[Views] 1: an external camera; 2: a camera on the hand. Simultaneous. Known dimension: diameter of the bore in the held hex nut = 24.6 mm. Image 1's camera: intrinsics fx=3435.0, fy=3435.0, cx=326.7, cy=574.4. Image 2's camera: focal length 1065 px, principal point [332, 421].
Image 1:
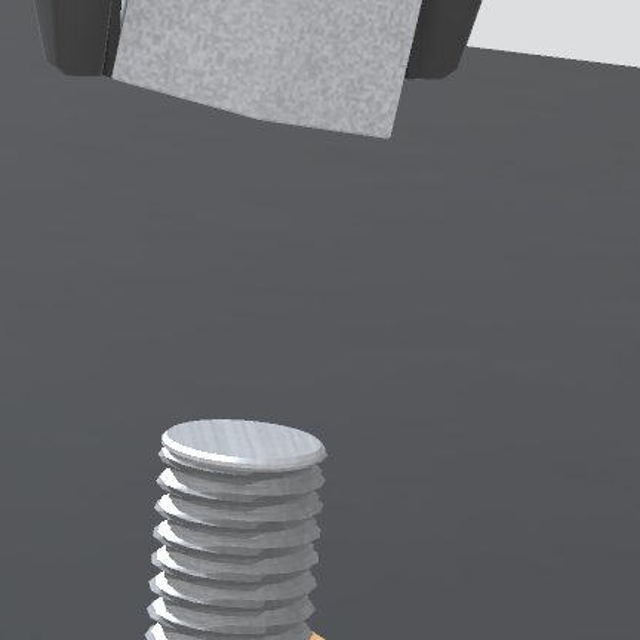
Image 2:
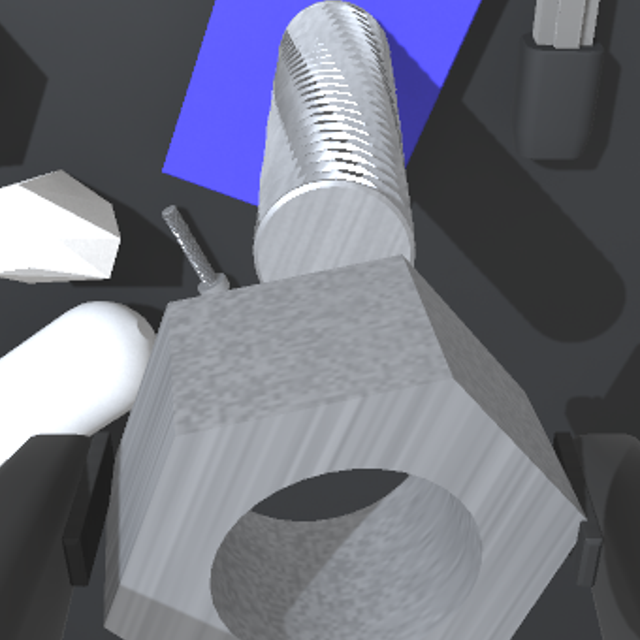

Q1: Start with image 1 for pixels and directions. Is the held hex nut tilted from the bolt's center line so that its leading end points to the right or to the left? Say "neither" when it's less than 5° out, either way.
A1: left
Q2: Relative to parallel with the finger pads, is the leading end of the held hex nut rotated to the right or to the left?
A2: left
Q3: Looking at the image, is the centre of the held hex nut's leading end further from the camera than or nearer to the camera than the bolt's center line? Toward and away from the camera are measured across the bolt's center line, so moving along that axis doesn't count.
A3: further
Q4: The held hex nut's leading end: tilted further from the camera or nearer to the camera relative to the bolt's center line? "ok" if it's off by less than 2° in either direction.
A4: nearer
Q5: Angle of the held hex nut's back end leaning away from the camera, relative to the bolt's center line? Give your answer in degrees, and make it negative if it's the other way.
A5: 2.5
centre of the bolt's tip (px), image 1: [244, 438]
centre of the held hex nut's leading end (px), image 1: [244, 99]
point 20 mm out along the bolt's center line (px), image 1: [254, 299]
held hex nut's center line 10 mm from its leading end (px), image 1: [260, 27]
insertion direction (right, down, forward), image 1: [-0.08, 0.96, 0.28]
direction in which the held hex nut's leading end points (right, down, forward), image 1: [-0.22, 0.95, 0.23]
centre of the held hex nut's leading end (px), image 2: [317, 434]
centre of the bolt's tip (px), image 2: [334, 258]
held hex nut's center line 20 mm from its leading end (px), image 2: [347, 571]
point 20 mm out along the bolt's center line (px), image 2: [334, 331]
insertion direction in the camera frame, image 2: [0.00, -0.59, 0.81]
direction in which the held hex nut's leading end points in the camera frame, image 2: [-0.15, -0.61, 0.78]
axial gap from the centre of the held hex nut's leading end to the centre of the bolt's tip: 0.0472 m
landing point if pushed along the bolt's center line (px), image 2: [320, 231]
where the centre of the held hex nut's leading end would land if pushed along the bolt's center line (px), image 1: [219, 431]
